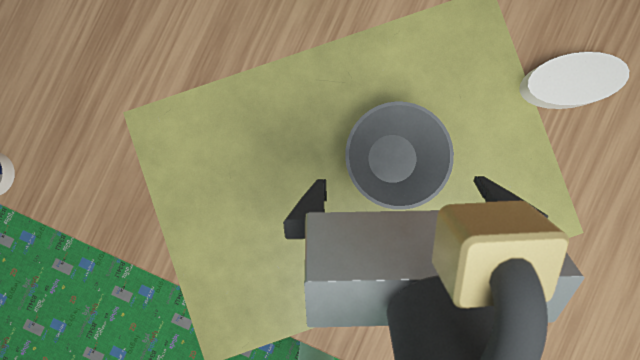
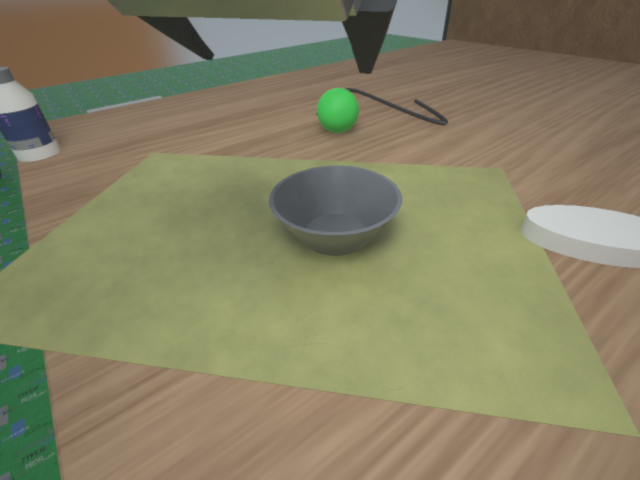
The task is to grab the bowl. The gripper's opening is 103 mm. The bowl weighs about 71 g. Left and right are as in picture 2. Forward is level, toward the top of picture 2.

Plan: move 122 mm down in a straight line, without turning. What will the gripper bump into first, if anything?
The bowl
